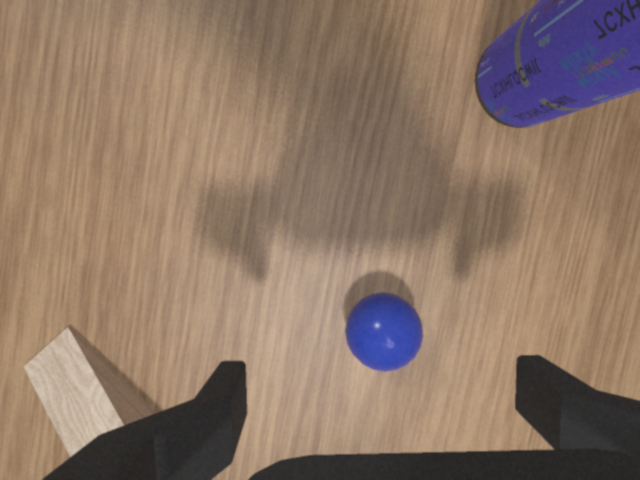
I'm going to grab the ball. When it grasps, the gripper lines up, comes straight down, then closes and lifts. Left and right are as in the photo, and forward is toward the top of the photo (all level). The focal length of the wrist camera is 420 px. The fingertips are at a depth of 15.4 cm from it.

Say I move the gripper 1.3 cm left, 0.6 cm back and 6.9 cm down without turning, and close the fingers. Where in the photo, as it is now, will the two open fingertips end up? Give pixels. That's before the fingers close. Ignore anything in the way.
[242, 341] and [428, 338]

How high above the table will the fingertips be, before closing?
2.4 cm

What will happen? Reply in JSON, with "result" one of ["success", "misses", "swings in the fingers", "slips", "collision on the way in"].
{"result": "success"}
